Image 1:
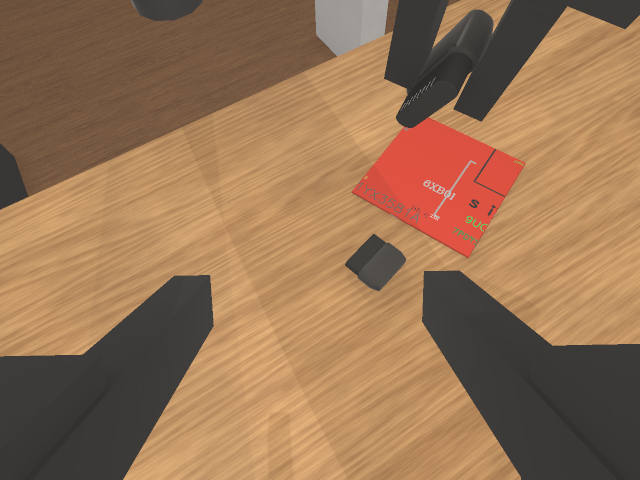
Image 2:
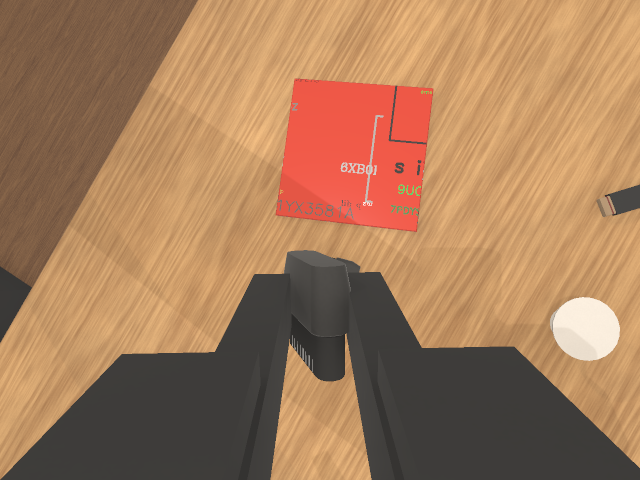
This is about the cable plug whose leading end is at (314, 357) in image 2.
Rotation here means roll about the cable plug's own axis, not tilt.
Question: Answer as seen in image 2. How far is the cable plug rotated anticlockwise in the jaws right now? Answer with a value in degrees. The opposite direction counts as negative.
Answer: 19

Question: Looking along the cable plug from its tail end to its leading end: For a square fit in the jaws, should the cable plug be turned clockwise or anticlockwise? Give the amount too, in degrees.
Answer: Clockwise, 19°
